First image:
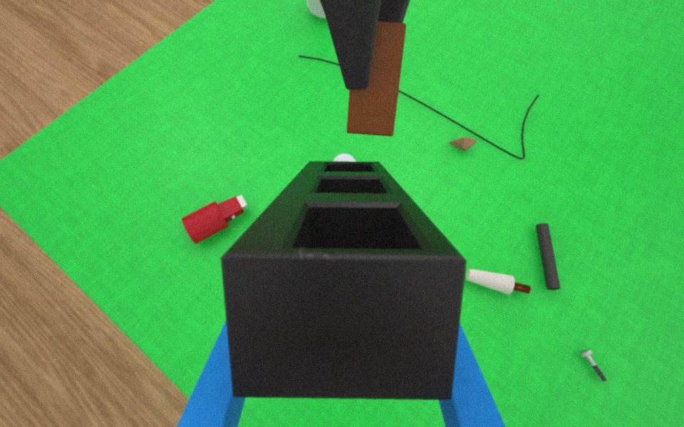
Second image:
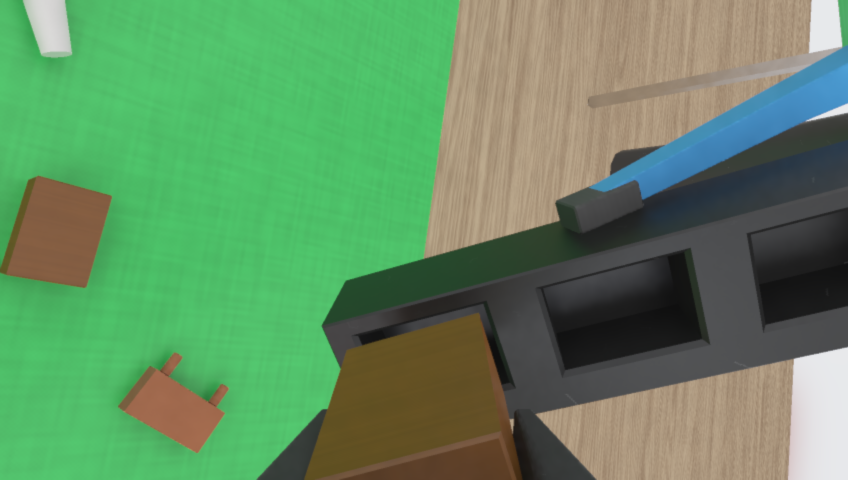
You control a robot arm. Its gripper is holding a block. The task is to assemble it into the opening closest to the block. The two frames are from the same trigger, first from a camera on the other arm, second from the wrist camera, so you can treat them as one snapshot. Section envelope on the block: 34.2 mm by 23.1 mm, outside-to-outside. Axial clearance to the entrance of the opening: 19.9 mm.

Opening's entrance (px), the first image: (349, 166)
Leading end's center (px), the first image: (368, 130)
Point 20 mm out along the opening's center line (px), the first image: (349, 130)
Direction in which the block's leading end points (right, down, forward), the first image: [-0.07, 0.93, 0.36]
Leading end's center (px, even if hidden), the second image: (426, 370)
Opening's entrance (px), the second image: (433, 362)
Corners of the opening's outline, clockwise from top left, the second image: (357, 338), (483, 306), (510, 385), (388, 413)
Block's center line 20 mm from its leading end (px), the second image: (424, 415)
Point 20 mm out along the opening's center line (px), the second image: (427, 405)
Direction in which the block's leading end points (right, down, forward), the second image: [0.02, -0.26, 0.96]
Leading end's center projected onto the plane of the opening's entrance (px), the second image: (432, 330)
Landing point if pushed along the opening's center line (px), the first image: (367, 167)

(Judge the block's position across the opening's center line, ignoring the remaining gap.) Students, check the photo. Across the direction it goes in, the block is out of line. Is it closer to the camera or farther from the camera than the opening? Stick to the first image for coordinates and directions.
Closer

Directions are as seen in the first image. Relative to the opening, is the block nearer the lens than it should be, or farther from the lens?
Nearer

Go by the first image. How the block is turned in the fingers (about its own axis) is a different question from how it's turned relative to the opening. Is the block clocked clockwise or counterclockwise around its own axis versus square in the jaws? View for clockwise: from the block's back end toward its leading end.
Counterclockwise

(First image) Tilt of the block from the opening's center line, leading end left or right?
Left

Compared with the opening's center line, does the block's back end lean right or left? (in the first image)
Right

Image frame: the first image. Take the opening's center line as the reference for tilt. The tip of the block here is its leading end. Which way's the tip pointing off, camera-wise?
Away from the camera.

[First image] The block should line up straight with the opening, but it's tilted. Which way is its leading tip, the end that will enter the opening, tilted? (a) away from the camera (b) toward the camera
a

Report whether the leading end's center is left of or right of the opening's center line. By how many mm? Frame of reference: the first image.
10.1 mm right

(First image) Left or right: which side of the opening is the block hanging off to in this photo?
right

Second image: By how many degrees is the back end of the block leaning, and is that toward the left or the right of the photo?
4°, toward the right.
